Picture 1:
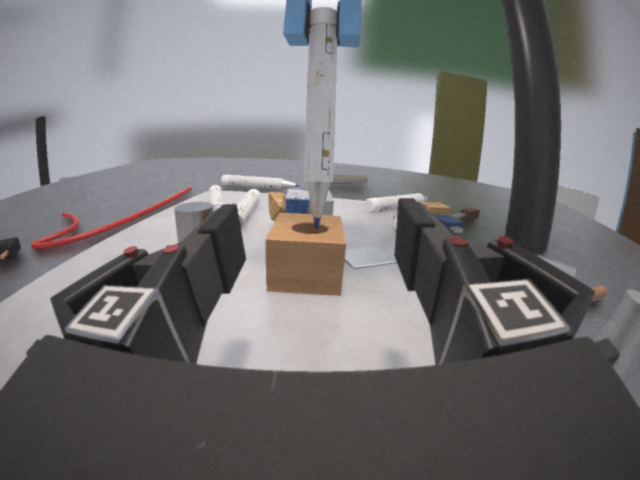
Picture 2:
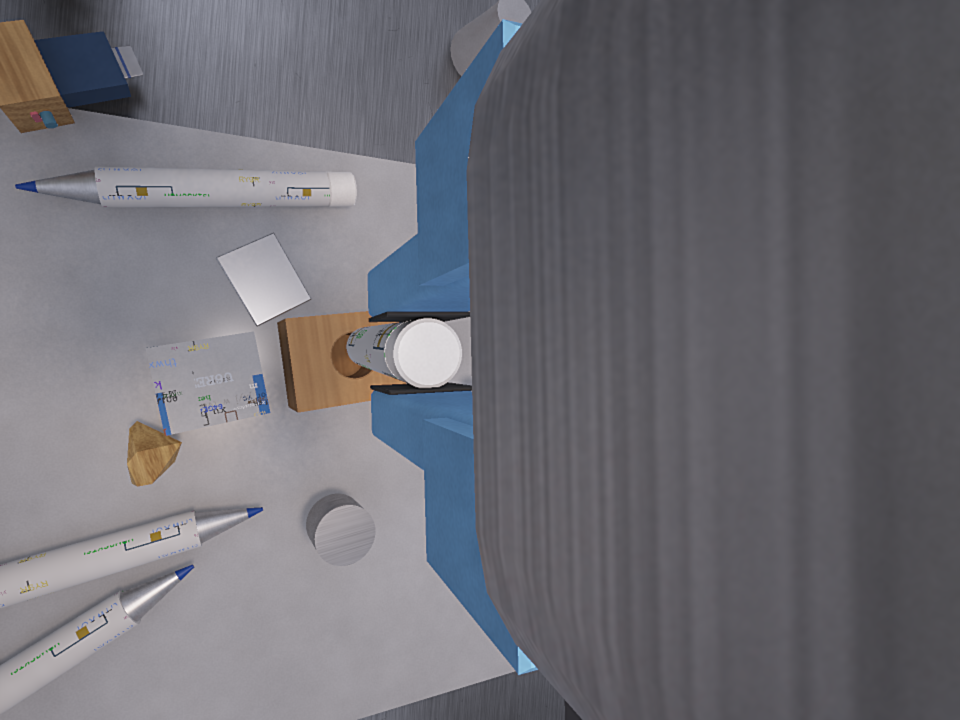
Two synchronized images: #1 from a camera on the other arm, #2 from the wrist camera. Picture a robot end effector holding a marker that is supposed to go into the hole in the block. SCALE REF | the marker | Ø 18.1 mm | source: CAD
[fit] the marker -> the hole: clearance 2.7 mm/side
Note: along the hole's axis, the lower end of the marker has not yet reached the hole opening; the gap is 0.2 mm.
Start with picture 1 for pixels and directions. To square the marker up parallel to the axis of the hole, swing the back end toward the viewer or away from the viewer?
Toward

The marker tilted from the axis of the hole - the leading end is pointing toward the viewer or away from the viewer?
Toward

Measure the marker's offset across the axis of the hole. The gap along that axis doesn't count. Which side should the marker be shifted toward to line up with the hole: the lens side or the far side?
the far side

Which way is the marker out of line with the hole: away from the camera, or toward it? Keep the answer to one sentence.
It is out of line toward the camera.

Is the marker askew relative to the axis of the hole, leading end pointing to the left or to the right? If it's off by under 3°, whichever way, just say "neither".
neither

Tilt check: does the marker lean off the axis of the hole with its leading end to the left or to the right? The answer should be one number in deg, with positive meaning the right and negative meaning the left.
+1

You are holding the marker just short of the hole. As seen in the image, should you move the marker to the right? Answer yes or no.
No

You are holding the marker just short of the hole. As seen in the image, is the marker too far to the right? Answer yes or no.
Yes
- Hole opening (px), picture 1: (309,227)
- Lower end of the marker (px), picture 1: (316,228)
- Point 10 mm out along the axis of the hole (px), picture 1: (310,212)
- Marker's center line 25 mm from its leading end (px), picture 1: (318,189)
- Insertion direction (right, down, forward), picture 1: [-0.05, 0.92, 0.38]
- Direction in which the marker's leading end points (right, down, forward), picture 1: [-0.03, 0.97, 0.26]
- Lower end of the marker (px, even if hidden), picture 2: (358,345)
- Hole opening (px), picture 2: (355,355)
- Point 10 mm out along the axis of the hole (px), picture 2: (360,355)
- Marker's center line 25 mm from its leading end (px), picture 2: (365,346)
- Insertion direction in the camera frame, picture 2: [-0.45, 0.00, 0.89]
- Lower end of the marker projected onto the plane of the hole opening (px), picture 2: (358,345)
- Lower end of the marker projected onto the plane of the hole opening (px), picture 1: (316,229)
